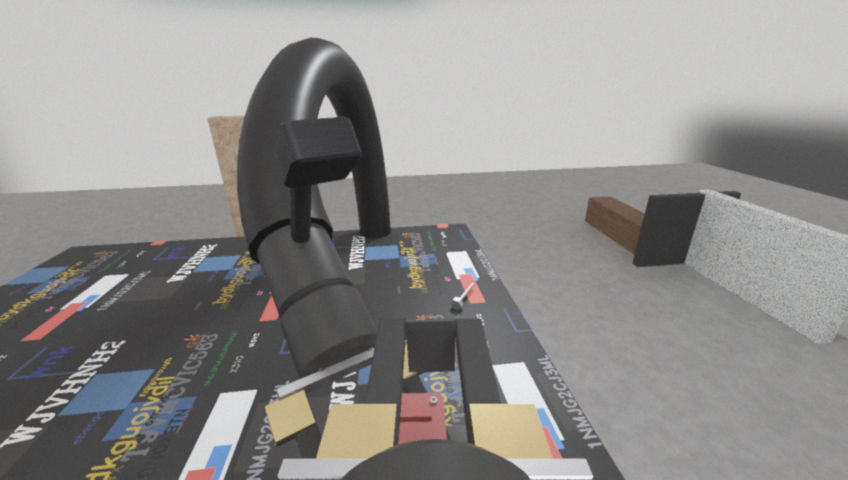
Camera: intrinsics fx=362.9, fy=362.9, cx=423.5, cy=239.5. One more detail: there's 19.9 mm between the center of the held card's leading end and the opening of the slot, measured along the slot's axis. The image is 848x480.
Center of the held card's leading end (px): [431, 370]
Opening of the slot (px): [407, 419]
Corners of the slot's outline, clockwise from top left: [383, 417], [432, 416], [432, 421], [382, 422]
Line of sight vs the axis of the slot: 40 degrees
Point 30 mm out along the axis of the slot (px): [405, 374]
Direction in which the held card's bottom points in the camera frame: [0.03, 0.91, 0.41]
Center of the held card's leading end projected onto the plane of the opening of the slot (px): [432, 398]
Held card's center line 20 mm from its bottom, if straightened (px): [431, 339]
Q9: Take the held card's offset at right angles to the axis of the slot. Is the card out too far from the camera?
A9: Yes
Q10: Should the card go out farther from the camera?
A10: No
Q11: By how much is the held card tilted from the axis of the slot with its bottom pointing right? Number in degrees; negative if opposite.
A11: 1
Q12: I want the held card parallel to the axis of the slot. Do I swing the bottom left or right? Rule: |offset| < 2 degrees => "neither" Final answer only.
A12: neither
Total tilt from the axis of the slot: 1 degree
